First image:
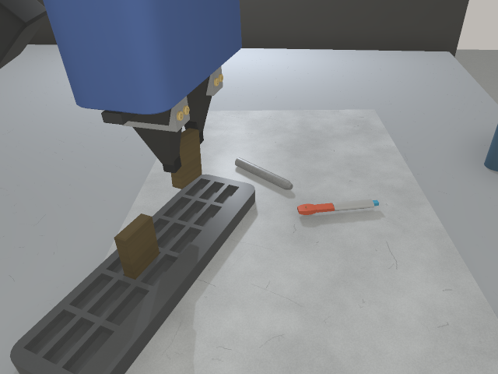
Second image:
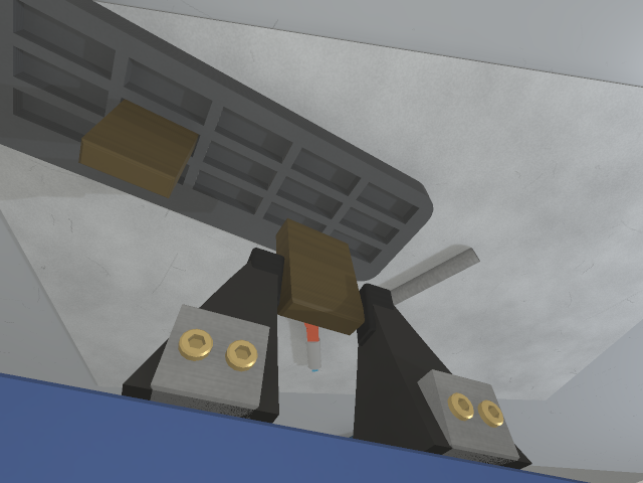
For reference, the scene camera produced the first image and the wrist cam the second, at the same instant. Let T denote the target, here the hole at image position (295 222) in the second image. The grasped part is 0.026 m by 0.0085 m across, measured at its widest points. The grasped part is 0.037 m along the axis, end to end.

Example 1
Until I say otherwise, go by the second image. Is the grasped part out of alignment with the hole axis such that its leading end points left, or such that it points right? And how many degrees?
left, 4°
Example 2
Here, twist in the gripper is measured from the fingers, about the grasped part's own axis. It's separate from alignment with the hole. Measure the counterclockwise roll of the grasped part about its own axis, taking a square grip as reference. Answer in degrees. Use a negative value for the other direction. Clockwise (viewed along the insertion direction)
-9
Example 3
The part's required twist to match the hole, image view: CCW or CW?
CCW
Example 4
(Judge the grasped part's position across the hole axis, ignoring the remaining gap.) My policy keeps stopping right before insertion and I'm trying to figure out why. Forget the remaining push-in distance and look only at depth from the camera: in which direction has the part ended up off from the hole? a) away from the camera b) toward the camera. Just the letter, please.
b
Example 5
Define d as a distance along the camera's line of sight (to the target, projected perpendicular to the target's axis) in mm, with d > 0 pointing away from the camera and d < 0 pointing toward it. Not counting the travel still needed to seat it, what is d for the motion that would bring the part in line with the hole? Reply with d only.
13.0
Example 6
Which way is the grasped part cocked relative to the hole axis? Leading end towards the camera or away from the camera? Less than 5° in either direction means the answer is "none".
none
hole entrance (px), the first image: (208, 215)
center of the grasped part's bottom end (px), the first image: (187, 181)
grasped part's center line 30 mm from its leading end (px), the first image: (184, 144)
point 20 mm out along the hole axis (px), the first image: (205, 193)
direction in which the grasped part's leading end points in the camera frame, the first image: [0.01, 0.87, 0.49]
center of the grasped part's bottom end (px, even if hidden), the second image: (312, 237)
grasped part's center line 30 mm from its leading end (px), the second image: (320, 300)
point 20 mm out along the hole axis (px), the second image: (294, 251)
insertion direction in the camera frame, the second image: [-0.04, -0.67, 0.74]
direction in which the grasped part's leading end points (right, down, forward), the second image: [-0.10, -0.69, 0.72]
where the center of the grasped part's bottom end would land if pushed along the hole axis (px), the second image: (311, 197)
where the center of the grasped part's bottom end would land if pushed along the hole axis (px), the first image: (191, 210)
